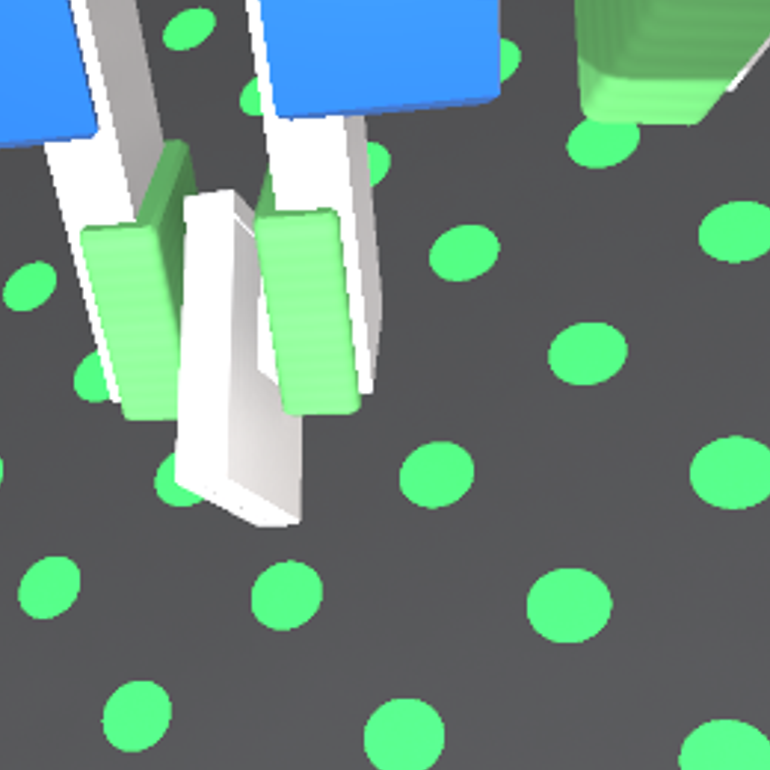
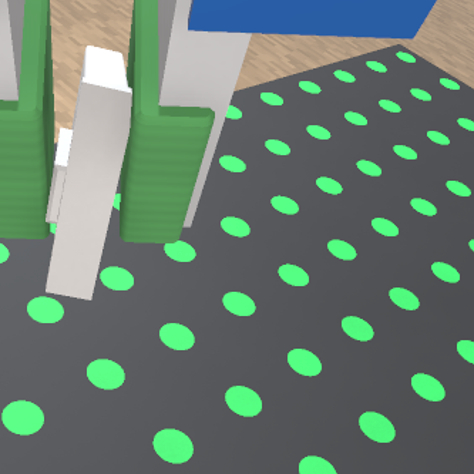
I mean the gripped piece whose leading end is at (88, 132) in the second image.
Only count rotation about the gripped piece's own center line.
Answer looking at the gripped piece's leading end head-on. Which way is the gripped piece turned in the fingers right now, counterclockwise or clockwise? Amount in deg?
Counterclockwise, 9.6°

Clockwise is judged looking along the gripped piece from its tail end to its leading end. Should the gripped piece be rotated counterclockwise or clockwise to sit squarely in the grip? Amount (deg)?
Counterclockwise, 9.6°
